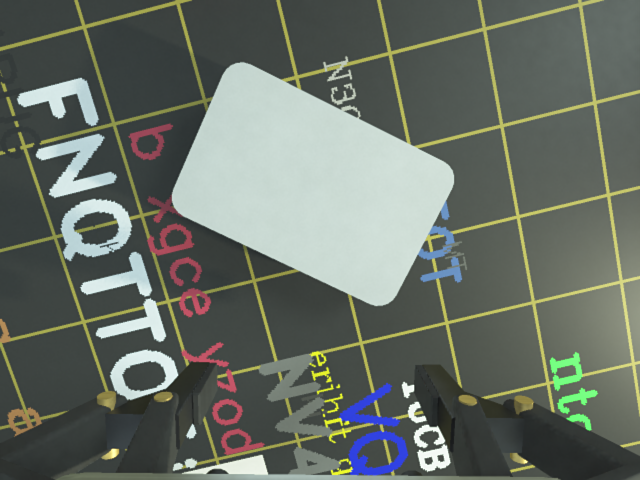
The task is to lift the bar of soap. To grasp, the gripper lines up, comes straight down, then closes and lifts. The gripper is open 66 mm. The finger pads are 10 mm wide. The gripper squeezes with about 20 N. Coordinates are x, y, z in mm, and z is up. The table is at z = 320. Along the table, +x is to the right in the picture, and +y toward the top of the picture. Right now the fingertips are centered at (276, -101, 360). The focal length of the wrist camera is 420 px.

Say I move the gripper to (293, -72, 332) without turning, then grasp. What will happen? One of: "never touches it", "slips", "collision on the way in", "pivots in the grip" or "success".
slips

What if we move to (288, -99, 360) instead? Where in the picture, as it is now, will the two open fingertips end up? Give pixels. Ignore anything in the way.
(254, 369) and (451, 371)
